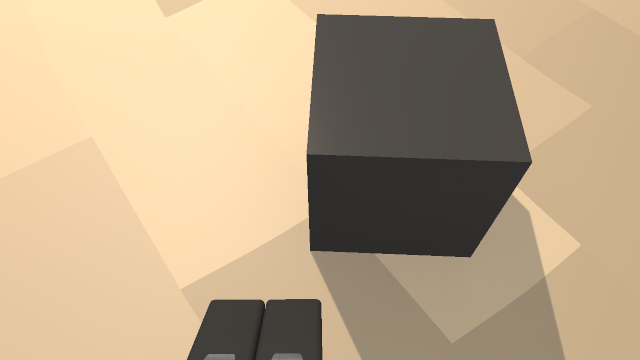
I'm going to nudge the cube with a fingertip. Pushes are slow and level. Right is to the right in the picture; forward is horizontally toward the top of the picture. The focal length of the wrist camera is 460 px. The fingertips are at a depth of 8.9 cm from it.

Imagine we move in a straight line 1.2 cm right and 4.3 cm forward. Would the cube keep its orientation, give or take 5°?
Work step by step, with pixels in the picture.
The push goes from [266, 315] to [328, 142].
In the picture, it goes mostly up.
The center of mass is at [397, 141]. Projected to the push's height, it's at [399, 129].
The push's line passes left of the center of mass.
Pushing up, left of the center of mass, turns it clockwise.
Answer: No.

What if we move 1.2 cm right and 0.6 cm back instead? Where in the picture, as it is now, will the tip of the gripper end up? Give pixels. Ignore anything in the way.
[326, 344]

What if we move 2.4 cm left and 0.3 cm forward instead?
[146, 301]
